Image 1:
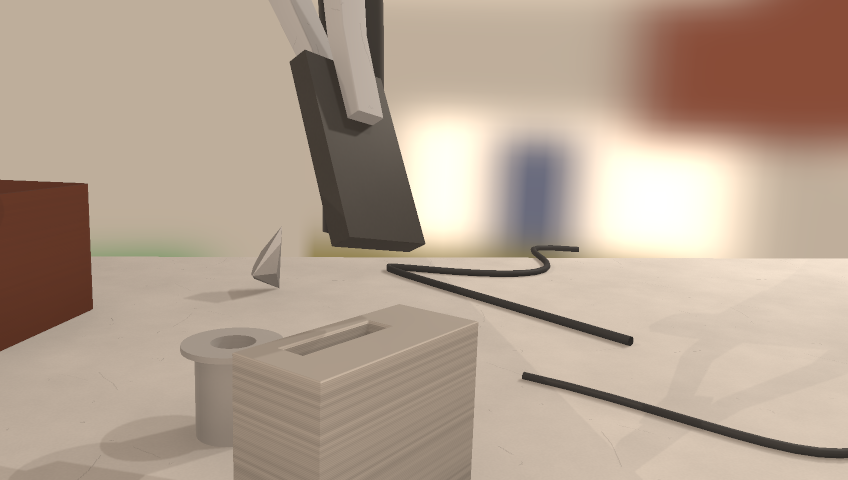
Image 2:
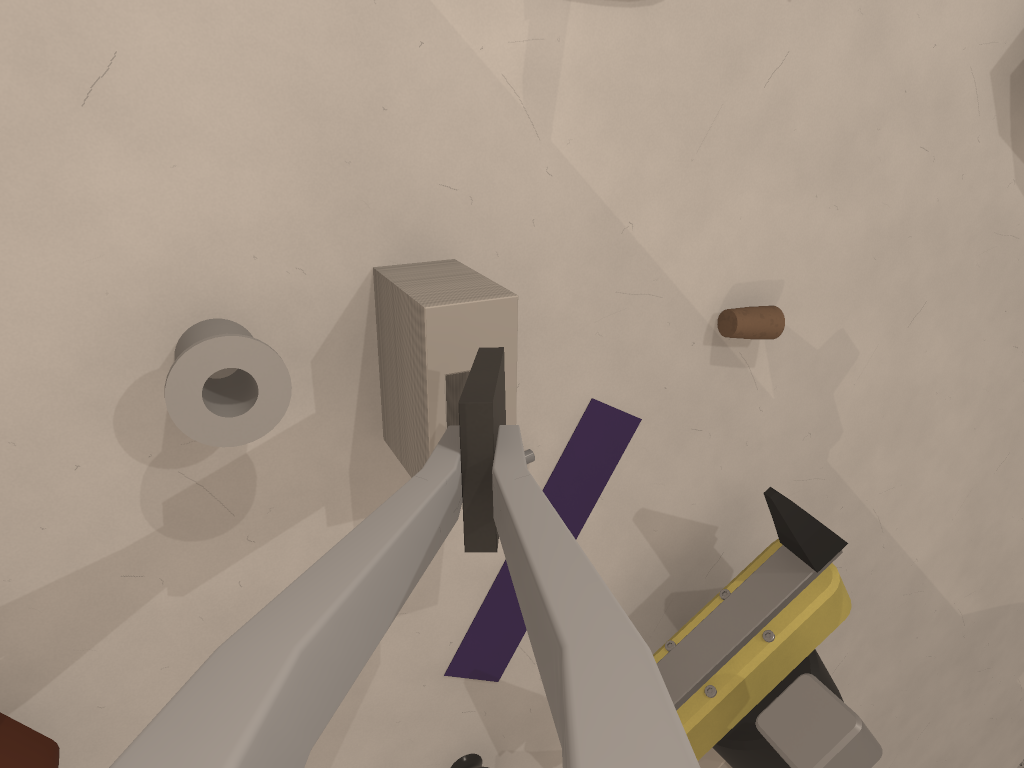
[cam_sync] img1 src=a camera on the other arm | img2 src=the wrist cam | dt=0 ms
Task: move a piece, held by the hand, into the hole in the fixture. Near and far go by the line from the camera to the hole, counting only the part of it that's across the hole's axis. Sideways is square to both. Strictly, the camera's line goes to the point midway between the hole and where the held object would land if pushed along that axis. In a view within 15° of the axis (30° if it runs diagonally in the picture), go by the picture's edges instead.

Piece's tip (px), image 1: [381, 245]
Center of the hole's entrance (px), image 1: [338, 336]
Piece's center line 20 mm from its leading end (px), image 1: [364, 178]
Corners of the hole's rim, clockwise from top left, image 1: [281, 347], [368, 321], [389, 326], [302, 354]
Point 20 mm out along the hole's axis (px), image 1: [339, 260]
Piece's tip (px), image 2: [493, 404]
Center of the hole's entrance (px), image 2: [459, 424]
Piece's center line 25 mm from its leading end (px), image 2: [487, 433]
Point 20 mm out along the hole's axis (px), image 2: [487, 452]
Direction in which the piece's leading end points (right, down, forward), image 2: [0.03, -0.24, 0.97]
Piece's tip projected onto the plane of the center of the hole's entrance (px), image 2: [461, 376]
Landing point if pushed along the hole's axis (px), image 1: [379, 324]

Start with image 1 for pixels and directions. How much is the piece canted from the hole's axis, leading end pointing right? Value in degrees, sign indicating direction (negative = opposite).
14

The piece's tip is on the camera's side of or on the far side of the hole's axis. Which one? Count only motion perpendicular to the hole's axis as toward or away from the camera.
Far side

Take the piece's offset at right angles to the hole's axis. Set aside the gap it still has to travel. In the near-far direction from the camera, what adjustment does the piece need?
Move it nearer the camera.

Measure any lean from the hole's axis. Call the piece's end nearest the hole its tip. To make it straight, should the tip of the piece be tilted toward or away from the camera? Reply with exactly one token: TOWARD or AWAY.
AWAY

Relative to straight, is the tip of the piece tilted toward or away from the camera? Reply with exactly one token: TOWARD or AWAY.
TOWARD
